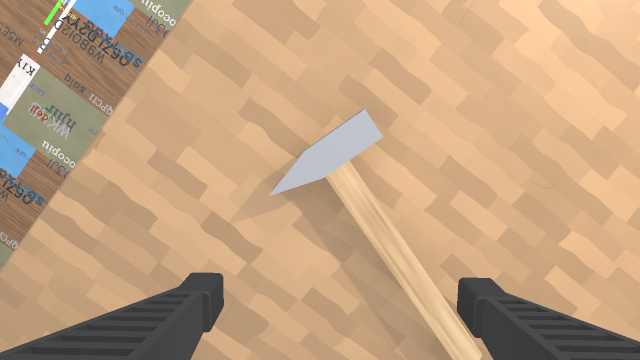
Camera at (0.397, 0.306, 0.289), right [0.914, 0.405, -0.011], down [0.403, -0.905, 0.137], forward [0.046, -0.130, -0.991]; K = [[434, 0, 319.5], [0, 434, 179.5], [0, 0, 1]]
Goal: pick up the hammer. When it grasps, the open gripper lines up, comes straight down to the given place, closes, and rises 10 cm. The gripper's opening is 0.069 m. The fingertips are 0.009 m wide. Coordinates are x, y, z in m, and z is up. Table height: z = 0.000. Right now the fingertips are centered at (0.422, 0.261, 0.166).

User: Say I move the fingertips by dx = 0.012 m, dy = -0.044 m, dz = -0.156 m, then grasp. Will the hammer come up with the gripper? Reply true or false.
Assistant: false

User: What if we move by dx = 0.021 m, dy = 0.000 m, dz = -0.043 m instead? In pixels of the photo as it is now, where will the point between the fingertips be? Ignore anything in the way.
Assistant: (384, 272)

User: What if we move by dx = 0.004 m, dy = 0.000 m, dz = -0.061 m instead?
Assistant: (343, 241)
